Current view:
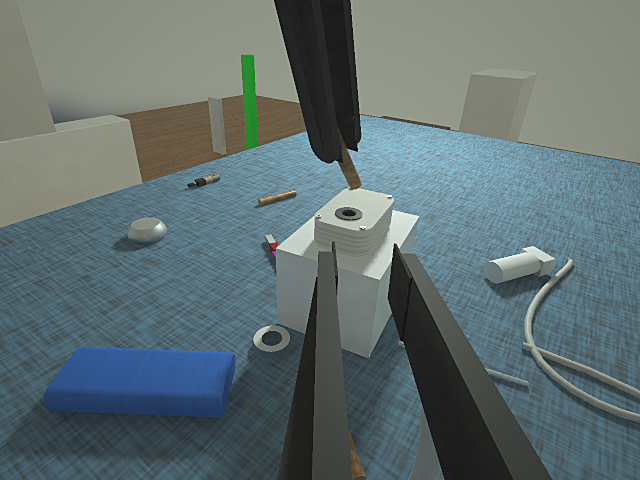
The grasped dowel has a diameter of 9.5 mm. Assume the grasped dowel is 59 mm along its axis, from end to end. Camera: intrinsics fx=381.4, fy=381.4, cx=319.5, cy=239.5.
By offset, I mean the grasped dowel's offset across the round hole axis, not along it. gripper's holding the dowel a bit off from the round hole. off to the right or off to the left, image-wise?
to the right
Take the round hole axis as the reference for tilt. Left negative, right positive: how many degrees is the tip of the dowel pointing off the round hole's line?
21°
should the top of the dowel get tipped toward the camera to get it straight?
no
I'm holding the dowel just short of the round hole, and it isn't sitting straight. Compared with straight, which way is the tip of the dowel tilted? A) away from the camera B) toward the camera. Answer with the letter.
A
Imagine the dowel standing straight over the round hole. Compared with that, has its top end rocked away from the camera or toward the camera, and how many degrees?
Toward the camera, 28 degrees.
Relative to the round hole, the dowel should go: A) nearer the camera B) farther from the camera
B
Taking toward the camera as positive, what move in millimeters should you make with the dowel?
-2.8 mm
